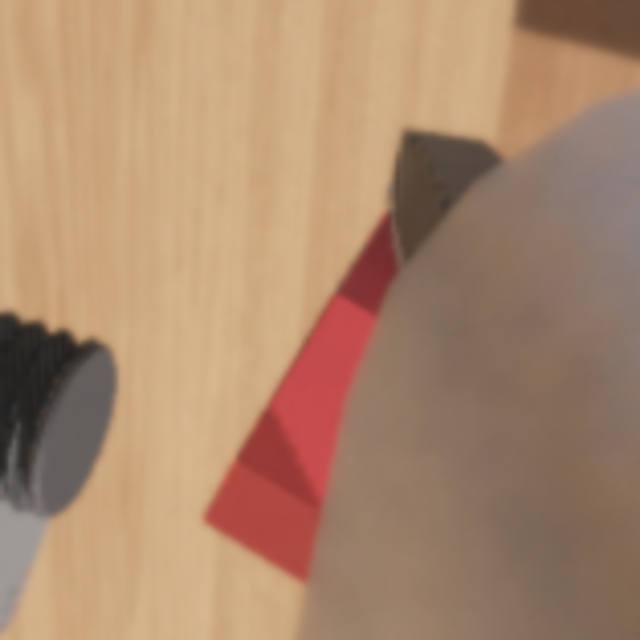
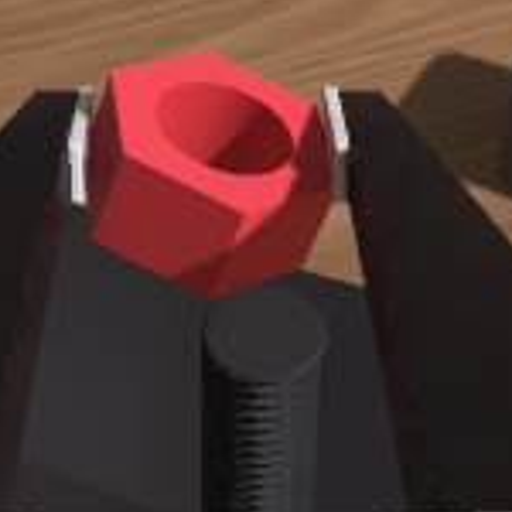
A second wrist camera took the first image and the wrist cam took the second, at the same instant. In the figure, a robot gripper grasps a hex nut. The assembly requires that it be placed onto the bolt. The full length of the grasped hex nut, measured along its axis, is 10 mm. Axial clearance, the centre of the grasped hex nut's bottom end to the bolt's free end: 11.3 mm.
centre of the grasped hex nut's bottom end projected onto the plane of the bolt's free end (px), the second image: [190, 295]
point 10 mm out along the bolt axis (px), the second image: [267, 259]
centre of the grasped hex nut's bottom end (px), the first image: [291, 365]
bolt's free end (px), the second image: [264, 330]
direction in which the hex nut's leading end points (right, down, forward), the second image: [-0.30, 0.84, 0.45]
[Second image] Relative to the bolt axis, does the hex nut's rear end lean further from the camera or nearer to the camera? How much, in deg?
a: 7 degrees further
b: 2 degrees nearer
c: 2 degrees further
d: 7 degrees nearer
a
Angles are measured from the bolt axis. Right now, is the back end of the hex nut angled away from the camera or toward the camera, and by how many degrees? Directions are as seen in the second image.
Away from the camera, 7 degrees
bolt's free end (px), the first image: [80, 432]
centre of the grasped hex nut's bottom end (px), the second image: [189, 213]
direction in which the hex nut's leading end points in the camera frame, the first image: [-0.85, -0.51, 0.10]
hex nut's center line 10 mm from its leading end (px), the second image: [224, 129]
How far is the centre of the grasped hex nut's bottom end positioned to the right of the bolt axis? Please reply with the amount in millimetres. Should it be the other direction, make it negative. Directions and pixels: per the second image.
-6.9
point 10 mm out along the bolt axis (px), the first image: [227, 483]
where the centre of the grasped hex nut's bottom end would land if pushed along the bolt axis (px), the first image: [124, 311]
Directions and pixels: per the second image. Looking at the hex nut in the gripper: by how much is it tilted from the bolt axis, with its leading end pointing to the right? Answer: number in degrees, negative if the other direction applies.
-17
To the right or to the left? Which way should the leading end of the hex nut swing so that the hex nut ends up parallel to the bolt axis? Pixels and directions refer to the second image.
right
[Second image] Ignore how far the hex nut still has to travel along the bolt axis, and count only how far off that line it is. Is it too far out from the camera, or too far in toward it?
Too far out from the camera, 4.2 mm.
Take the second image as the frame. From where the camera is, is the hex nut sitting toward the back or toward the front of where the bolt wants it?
back
